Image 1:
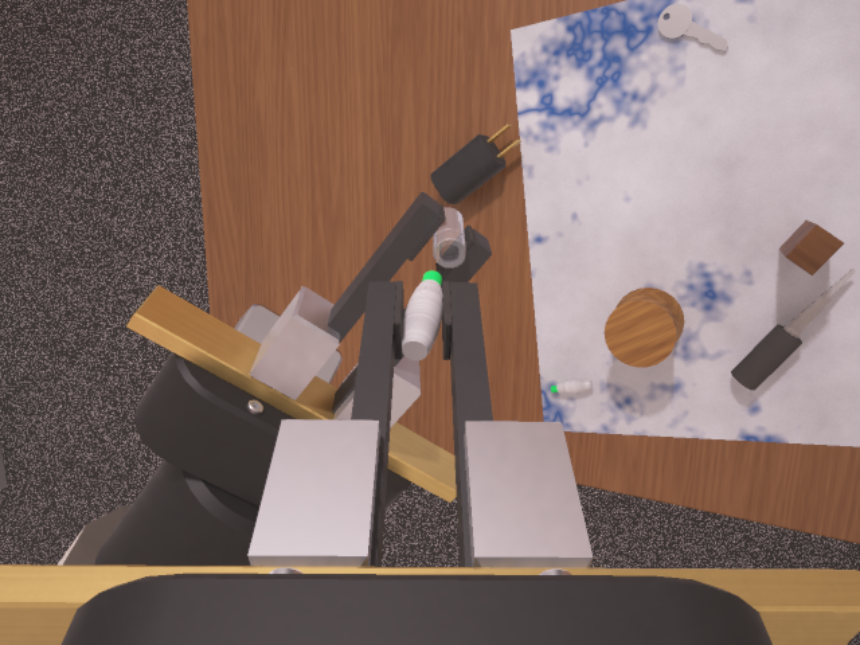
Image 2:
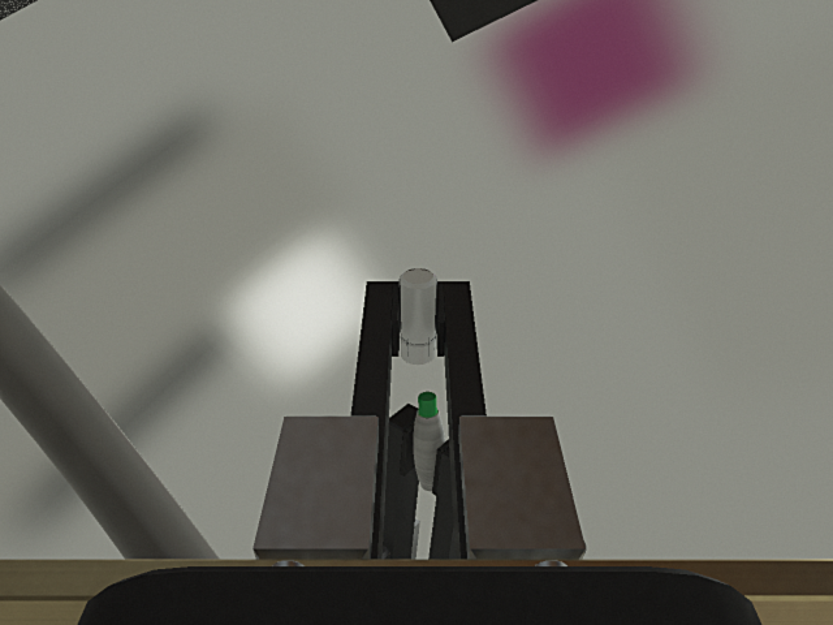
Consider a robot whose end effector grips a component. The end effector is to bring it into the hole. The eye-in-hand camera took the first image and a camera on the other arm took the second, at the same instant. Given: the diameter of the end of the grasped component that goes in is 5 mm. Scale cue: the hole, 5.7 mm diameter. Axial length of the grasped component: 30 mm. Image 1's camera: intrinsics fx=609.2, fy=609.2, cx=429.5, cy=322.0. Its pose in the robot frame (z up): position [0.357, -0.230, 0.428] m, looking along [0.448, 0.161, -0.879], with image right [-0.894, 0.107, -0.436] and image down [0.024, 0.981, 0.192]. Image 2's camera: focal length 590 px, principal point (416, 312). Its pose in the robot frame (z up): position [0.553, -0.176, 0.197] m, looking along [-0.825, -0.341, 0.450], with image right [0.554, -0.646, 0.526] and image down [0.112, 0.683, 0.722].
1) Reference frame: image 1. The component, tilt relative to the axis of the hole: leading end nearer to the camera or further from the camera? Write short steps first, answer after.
Leading end at (432, 278)
20 mm back along its center line: (421, 324)
If it were straight, that would be at (432, 318)
The difference has a component of 7.3 px further from the camera
At about 3.62 px/mm, that's 7.3 / 3.62 = 2.0 mm
Its rear end leans asin(2.0 / 20) = 6° that way, so its leading end points nearer to the camera
=> nearer
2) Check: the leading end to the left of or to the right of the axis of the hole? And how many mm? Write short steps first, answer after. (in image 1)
Leading end at (432, 278), hole at (449, 254)
Gap along the axis ≈ 10.3 mm
Pushed straight in, it lands at (432, 261)
Its miss has a component of 17.4 px to the left
Scale that way ≈ 3.63 px/mm
Offset = 17.4 / 3.63 = 4.8 mm
=> left, 4.8 mm
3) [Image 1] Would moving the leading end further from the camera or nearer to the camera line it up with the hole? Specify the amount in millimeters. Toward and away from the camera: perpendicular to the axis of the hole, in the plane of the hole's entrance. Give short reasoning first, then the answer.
Image 1: leading end at (432, 278), hole at (449, 254)
Image 2: leading end at (427, 396), hole at (418, 354)
Let g be the gap along the axis, d the offset away from image 1's camera, and s the offset to the right in image 1
s ≈ -4.8 mm
In image 1 it looks 6.1 mm out along the axis: 0.43 g + 0.9 d + 0.03 s = 6.1
In image 2 it looks 10.9 mm out along the axis: 0.79 g + 0.47 d - 0.39 s = 10.9
Solving: g = 10.2 mm, d = 2.1 mm
=> nearer, 2.1 mm
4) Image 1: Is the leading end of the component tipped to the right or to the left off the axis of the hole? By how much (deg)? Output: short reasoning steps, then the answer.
Leading end at (432, 278)
20 mm back along its center line: (421, 324)
If it were straight, that would be at (432, 318)
The difference has a component of 11.8 px to the left
At about 4.25 px/mm, that's 11.8 / 4.25 = 2.8 mm
Its rear end leans asin(2.8 / 20) = 8° that way, so its leading end points to the right
=> right, 8°
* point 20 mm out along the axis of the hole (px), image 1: (451, 288)
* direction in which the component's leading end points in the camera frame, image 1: [0.14, -0.61, 0.78]
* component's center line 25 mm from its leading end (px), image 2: (430, 471)
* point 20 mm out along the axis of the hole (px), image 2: (417, 411)
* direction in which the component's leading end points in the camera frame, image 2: [-0.04, -0.91, -0.41]
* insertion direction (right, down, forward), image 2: [0.00, -0.83, -0.55]
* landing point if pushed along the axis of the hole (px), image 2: (427, 365)
